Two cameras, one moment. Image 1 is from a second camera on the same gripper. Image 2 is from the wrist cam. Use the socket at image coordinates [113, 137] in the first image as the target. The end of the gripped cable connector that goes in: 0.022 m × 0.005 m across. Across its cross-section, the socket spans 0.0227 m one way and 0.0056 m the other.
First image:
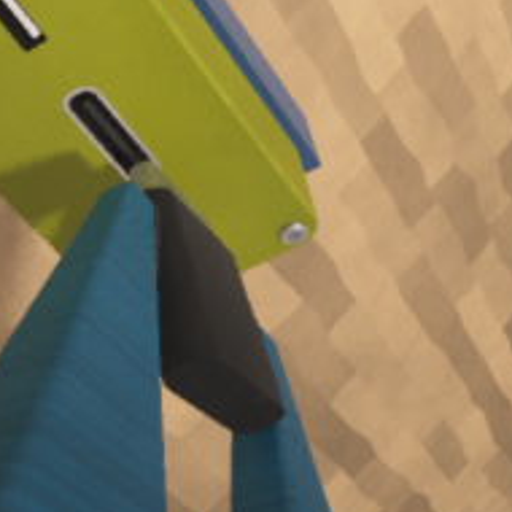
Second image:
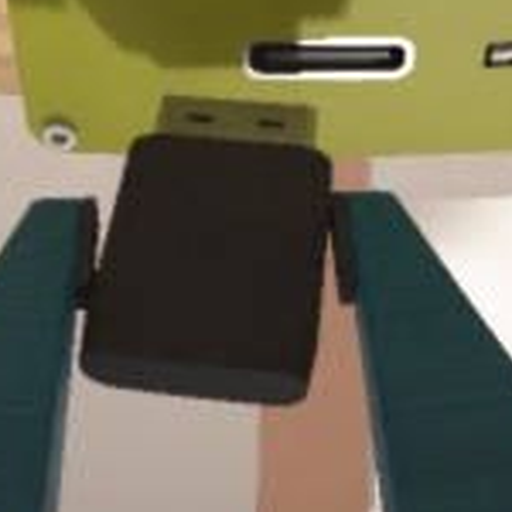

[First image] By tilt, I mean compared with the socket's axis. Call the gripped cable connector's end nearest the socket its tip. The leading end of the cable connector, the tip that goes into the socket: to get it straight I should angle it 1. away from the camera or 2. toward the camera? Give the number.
1
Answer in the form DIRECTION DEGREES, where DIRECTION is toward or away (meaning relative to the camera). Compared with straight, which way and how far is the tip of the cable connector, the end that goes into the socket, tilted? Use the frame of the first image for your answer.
toward 2
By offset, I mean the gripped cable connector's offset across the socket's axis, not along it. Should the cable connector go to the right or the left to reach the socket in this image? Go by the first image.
The left
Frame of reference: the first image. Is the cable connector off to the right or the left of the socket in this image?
The right
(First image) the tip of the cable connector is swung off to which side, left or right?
left
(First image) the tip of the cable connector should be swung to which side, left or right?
right
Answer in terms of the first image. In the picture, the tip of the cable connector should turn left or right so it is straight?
right
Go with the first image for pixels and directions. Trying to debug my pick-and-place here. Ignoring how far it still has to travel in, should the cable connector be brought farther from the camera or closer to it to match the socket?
Closer
